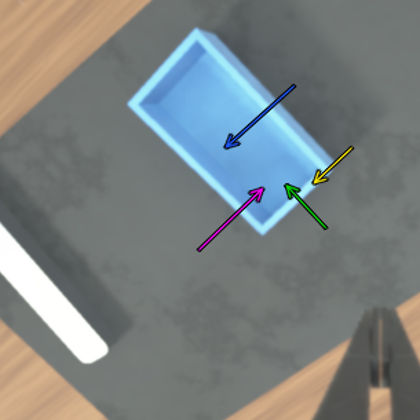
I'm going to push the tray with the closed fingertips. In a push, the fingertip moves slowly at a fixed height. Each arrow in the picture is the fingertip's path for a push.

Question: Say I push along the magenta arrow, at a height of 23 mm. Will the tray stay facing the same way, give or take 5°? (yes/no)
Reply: no
